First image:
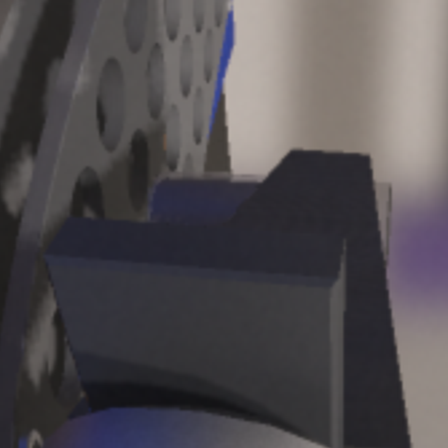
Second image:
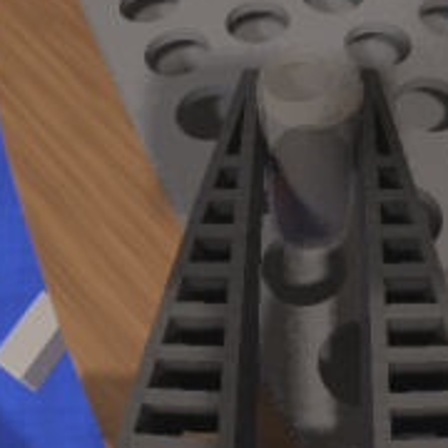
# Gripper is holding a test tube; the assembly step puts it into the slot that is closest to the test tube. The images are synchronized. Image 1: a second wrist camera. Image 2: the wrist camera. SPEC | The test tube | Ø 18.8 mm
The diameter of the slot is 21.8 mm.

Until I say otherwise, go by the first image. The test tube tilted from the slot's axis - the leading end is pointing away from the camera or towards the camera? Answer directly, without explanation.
away
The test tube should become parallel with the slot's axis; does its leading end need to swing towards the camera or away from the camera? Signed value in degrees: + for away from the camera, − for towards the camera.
-2
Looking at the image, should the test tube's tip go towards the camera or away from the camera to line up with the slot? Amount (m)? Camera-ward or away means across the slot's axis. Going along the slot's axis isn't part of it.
towards, 0.0048 m
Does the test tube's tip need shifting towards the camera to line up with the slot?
yes
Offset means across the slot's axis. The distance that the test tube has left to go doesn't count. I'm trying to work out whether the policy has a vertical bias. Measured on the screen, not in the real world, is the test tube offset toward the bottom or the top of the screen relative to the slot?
Top
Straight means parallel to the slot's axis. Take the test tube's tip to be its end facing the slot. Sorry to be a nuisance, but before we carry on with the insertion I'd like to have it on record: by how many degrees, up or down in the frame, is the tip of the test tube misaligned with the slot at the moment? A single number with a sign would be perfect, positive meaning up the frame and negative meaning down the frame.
+2°
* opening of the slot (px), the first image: (88, 218)
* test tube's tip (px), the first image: (156, 214)
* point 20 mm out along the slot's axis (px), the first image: (178, 219)
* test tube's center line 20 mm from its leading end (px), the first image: (247, 219)
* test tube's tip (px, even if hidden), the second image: (310, 222)
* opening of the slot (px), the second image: (304, 266)
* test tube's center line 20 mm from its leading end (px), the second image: (310, 177)
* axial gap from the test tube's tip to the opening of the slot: 0.0141 m
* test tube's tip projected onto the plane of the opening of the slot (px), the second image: (311, 251)
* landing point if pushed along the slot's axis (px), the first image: (95, 214)
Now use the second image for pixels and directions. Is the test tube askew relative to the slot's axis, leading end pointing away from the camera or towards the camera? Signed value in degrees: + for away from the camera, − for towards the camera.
2
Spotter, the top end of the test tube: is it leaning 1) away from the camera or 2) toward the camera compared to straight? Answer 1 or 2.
2
